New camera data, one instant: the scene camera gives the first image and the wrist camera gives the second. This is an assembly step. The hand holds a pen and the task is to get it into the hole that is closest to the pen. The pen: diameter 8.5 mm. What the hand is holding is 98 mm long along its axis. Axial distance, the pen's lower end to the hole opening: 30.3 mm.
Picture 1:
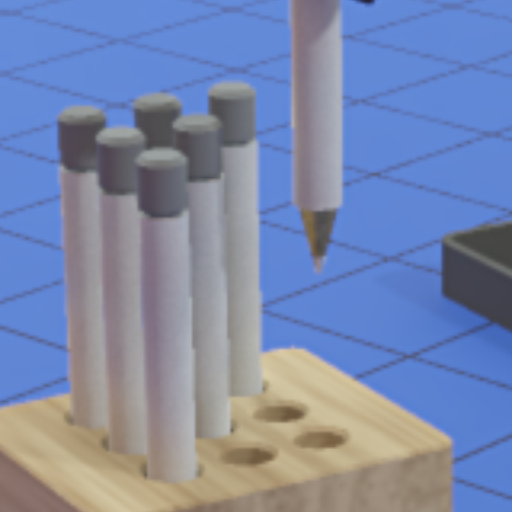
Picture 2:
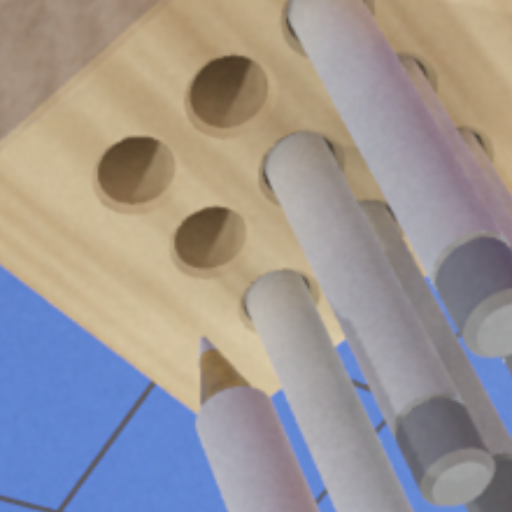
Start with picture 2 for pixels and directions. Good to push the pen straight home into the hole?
Yes. It's lined up and straight, so guide it straight in.
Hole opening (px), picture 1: (318, 436)
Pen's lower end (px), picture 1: (319, 273)
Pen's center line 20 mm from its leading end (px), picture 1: (317, 160)
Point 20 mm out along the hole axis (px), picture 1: (317, 329)
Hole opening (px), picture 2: (138, 175)
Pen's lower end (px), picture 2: (203, 339)
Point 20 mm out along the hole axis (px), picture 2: (182, 280)
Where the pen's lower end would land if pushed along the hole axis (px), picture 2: (135, 173)
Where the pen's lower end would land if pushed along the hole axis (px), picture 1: (321, 437)
